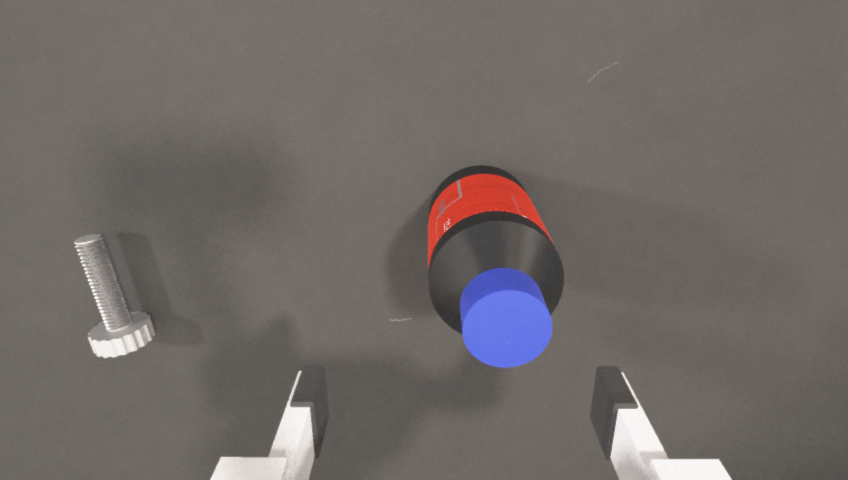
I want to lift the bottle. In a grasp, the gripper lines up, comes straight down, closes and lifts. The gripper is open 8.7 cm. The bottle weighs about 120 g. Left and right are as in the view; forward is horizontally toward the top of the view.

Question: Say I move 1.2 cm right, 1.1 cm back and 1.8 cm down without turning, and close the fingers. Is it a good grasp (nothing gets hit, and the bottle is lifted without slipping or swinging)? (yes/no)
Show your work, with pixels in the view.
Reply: Open fingertips: (370, 385) and (608, 386)
Their height above the table: 8.7 cm
Way in: clear.
Between the pads: nothing. They close 1.2 cm to the side of it.
Answer: no
